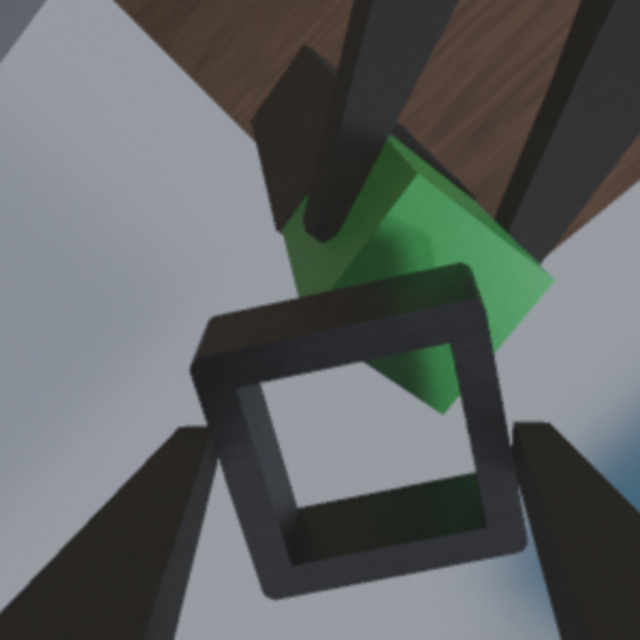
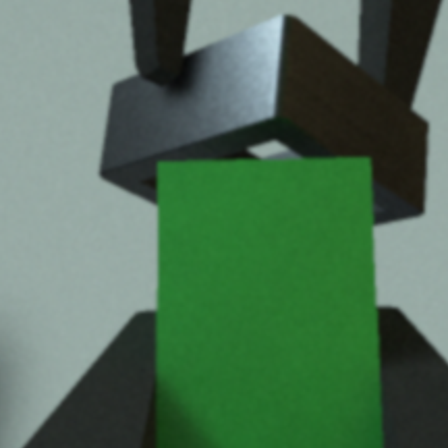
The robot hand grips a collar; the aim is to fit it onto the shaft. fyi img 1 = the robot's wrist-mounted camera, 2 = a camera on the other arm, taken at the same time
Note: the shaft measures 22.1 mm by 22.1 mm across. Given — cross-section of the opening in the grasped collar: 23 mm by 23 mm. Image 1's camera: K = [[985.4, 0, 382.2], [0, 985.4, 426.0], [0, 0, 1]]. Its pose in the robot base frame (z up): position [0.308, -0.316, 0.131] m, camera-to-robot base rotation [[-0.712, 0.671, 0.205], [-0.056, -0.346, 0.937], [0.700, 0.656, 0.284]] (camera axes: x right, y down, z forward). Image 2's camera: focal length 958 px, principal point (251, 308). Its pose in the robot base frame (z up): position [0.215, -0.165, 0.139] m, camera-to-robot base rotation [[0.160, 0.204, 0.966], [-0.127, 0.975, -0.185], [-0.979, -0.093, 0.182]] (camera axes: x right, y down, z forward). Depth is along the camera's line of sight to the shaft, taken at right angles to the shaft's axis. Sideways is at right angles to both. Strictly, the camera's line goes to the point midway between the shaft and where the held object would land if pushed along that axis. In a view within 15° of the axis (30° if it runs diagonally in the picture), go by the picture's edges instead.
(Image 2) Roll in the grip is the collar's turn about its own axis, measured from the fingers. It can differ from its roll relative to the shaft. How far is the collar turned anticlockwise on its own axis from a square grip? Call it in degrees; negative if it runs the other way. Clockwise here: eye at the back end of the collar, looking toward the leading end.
12
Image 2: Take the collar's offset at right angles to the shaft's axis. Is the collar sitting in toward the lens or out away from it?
out
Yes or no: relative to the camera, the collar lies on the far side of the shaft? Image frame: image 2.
Yes
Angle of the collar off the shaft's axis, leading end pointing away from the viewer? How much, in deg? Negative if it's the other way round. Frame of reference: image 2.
-5
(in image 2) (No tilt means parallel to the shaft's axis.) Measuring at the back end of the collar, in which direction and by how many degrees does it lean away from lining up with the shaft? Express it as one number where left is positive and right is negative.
-6°
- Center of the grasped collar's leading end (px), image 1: (365, 409)
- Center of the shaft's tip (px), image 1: (431, 301)
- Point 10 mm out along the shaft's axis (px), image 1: (449, 330)
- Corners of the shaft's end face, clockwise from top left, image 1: (418, 173), (555, 280), (443, 415), (304, 323)
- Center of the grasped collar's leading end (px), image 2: (262, 196)
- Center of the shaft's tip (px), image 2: (264, 194)
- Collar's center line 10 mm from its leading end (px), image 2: (269, 127)
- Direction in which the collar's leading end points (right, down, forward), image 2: [-0.09, 0.95, -0.28]
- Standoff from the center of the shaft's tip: 5 mm
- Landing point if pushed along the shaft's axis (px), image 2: (263, 230)
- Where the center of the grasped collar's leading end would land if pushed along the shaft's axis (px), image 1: (360, 393)
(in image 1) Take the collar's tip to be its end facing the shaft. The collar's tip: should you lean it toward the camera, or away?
toward
